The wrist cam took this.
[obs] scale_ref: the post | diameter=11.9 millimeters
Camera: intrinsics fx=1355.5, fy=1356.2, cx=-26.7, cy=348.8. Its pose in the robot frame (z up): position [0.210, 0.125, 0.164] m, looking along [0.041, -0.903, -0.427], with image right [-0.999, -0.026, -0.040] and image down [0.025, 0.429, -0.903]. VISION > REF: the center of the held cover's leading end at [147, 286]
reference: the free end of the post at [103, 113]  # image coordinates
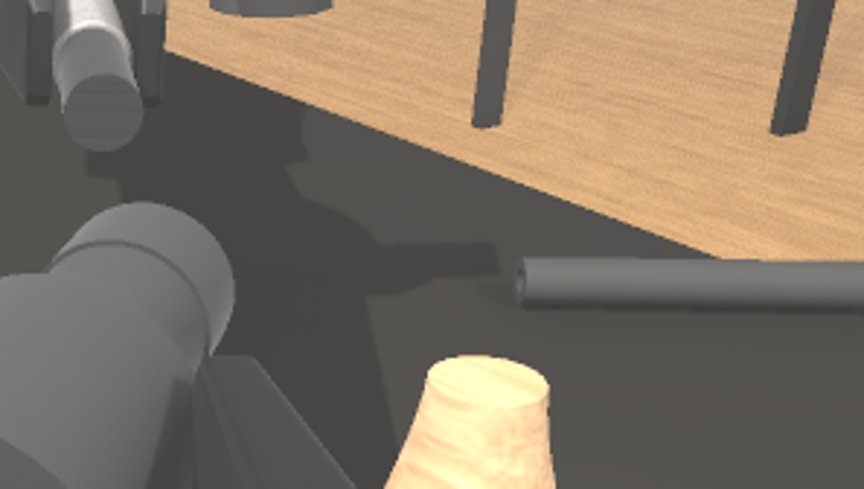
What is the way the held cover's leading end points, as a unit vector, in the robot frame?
[-0.33, -0.95, -0.03]
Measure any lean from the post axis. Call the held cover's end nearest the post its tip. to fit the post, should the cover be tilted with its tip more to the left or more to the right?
left
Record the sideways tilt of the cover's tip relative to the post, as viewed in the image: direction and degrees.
Right, 18°
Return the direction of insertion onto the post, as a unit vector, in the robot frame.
[0.00, -1.00, -0.01]
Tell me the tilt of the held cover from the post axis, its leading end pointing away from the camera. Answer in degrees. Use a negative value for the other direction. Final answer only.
6
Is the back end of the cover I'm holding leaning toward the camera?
Yes.
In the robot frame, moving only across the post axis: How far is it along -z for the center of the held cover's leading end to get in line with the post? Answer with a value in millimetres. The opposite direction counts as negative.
1.9
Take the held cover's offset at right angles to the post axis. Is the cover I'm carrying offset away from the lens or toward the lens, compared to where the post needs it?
It's offset toward the lens.
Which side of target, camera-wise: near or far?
Near.
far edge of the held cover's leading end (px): [163, 366]
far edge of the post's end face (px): [112, 150]
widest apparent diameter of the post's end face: 81 px
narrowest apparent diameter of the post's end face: 77 px
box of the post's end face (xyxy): [63, 73, 143, 151]
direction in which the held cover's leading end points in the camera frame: [0.35, -0.39, 0.85]
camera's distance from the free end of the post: 20.6 cm
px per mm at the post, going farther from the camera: 6.5
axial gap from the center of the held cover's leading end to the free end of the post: 72.5 mm
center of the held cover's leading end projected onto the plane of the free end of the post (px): [103, 100]
